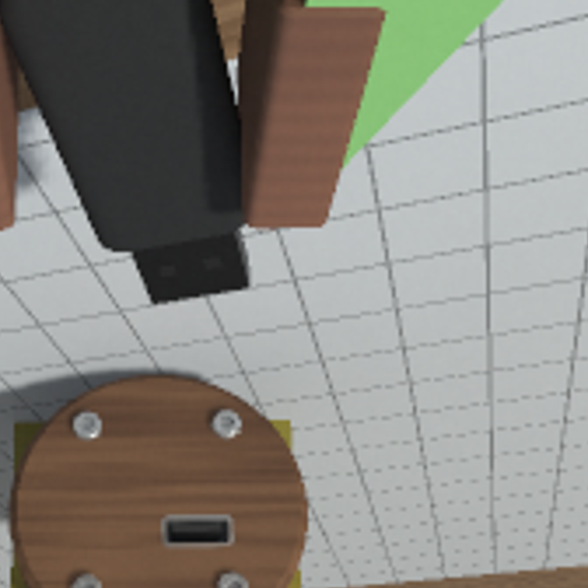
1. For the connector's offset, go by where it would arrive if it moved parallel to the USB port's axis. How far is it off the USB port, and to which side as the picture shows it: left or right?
4.9 mm to the left
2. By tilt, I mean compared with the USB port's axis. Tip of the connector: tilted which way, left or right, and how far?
17° to the right
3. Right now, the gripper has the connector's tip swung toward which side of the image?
Right
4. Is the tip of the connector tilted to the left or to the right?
The tip is tilted to the right.
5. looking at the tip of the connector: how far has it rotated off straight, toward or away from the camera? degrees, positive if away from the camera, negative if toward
-6°
